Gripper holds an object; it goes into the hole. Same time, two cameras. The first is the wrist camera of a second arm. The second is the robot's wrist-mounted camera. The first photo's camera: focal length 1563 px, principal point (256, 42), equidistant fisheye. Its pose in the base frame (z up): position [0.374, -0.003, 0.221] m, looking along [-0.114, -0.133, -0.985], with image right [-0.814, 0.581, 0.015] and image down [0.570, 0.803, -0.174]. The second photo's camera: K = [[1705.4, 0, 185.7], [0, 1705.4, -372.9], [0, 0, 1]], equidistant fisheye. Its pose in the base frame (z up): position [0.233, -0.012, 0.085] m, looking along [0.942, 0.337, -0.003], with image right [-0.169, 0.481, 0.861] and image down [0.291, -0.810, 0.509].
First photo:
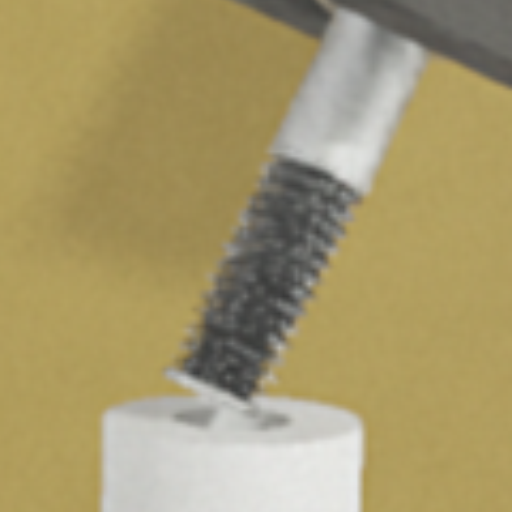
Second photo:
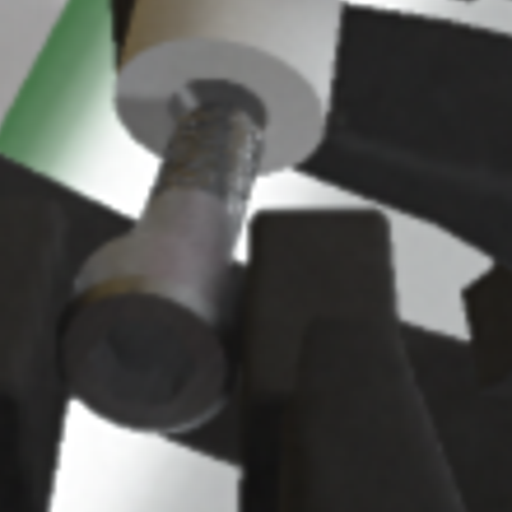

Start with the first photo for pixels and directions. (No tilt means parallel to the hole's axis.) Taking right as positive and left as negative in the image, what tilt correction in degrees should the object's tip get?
24°

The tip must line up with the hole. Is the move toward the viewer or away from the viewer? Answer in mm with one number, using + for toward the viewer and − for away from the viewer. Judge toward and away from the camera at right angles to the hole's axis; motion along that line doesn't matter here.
-1

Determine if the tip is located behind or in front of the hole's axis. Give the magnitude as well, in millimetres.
1 mm in front

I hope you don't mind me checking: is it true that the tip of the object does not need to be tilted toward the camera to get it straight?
Yes
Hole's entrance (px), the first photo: (233, 418)
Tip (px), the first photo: (209, 396)
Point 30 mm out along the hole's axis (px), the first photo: (245, 0)
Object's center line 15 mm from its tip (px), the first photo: (300, 209)
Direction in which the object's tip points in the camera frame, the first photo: [-0.43, 0.87, -0.23]
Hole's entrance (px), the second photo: (218, 112)
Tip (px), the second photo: (217, 143)
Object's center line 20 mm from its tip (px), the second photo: (183, 244)
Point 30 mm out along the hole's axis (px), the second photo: (156, 406)
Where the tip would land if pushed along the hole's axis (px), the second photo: (220, 127)
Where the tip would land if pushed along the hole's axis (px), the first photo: (208, 421)
